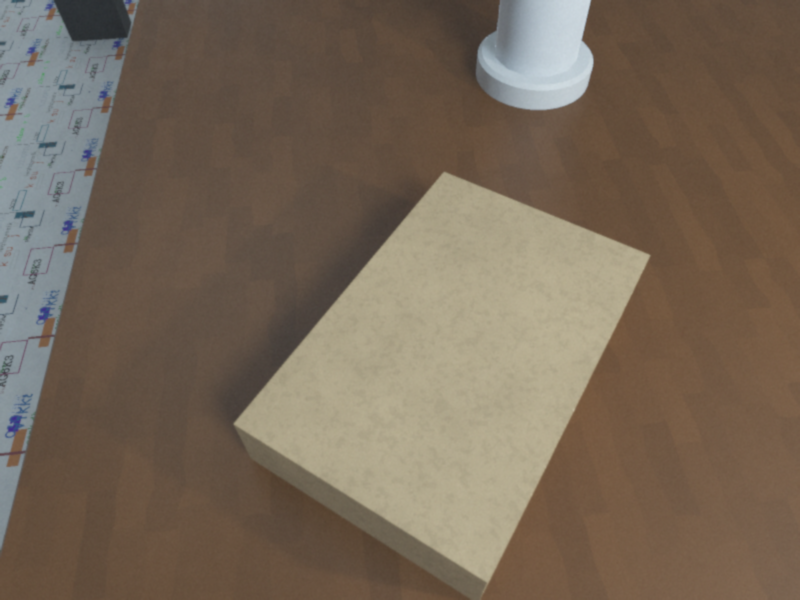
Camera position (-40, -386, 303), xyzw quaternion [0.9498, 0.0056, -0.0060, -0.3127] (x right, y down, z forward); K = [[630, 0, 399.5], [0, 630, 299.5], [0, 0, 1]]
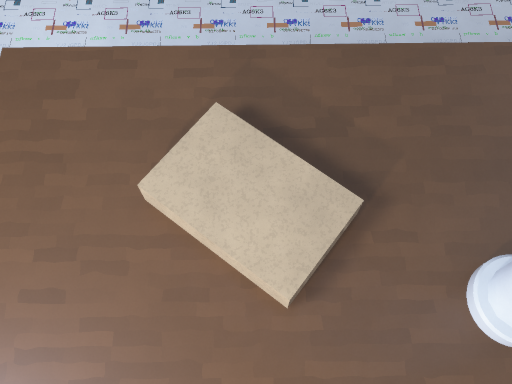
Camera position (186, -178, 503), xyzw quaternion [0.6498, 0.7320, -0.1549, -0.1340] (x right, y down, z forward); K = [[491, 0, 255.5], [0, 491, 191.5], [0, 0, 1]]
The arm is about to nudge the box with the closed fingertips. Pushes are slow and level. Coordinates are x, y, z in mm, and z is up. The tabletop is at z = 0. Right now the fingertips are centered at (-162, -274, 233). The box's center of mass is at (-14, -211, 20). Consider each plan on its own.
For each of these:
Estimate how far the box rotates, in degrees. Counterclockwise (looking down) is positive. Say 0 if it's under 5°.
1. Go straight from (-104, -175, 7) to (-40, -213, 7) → 14
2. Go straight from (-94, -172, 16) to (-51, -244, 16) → 28
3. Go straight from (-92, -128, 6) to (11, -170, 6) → -32
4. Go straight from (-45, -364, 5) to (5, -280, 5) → 15
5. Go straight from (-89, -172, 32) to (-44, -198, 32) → 0
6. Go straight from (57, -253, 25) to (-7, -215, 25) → 0
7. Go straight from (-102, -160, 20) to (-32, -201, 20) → 0
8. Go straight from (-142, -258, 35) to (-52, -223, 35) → 16
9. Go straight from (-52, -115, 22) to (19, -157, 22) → -29
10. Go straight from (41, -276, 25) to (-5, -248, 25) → -15
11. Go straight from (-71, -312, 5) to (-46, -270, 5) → 0
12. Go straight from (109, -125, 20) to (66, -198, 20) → -14
